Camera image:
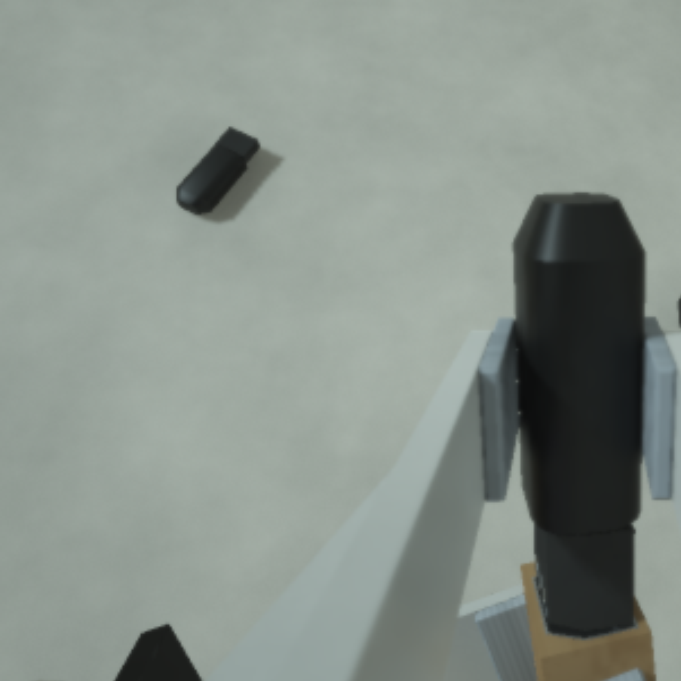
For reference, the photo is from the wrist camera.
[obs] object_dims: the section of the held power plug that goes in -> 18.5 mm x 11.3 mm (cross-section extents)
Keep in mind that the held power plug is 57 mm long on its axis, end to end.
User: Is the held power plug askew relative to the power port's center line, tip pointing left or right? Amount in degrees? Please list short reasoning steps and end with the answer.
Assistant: Tip at [579, 590]
50 mm back along its center line: [576, 251]
If it were straight, that would be at [537, 253]
The difference has a component of 39.0 px right
At about 7.96 px/mm, that's 39.0 / 7.96 = 4.9 mm
Its rear end leans asin(4.9 / 50) = 6° that way, so its tip points left
Final answer: Left, 6°
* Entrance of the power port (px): [580, 595]
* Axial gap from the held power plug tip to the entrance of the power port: 0.8 mm
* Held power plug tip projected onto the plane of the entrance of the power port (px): [580, 595]
